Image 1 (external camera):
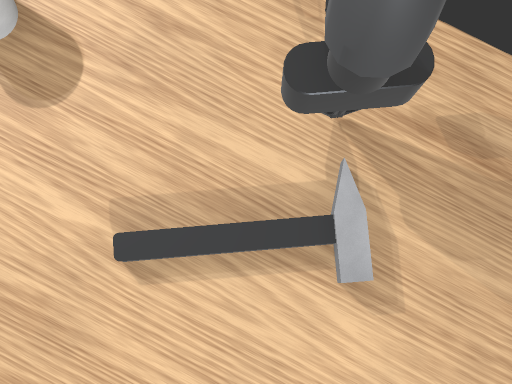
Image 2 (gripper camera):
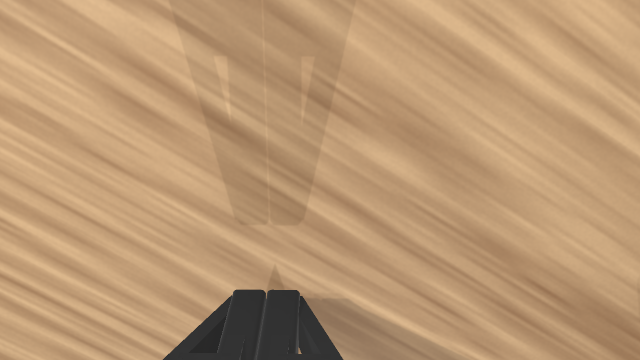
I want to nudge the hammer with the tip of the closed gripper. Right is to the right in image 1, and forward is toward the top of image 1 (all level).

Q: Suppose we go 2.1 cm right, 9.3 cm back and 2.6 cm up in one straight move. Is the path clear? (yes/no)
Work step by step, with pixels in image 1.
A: Path of the gripper's tip: [336, 113] to [363, 204]
Height above the table: 0.9 cm to 3.6 cm
After 4.5 cm, a finger hits the hammer at [344, 157].
Answer: no
